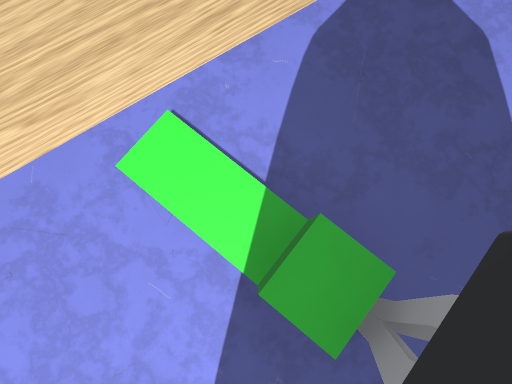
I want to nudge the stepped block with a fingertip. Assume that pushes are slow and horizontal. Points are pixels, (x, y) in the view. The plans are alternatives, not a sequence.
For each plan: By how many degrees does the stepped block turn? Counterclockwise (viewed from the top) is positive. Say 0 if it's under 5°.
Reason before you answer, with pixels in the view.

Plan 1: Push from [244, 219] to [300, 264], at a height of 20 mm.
Center of mass: [268, 239]
The line of the push goes through the center of mass.
That leaves almost no lever to turn it.
Answer: 0

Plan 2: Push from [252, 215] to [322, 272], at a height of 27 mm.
Center of mass: [268, 239]
Looking along the push, its line passes 4 mm left of the center of mass.
That leaves almost no lever to turn it.
Answer: 0

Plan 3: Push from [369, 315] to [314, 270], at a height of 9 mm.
Center of mass: [268, 239]
Looking along the push, its line passes 3 mm right of the center of mass.
That leaves almost no lever to turn it.
Answer: 0

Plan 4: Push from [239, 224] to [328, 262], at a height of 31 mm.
Center of mass: [268, 239]
Looking along the push, its line passes 1 mm left of the center of mass.
That leaves almost no lever to turn it.
Answer: 0

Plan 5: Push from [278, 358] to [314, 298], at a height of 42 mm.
Center of mass: [268, 239]
Looking along the push, its line passes 33 mm right of the center of mass.
Pushing on the right turns it counterclockwise.
Answer: 15

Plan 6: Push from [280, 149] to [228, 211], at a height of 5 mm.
Center of mass: [268, 239]
Looking along the push, its line passes 30 mm right of the center of mass.
Pushing on the right turns it counterclockwise.
Answer: 27

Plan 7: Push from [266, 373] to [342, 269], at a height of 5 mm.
Center of mass: [268, 239]
Looking along the push, its line passes 46 mm right of the center of mass.
Pushing on the right turns it counterclockwise.
Answer: 35

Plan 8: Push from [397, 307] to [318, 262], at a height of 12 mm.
Center of mass: [268, 239]
Looking along the push, its line passes 4 mm right of the center of mass.
That leaves almost no lever to turn it.
Answer: 0
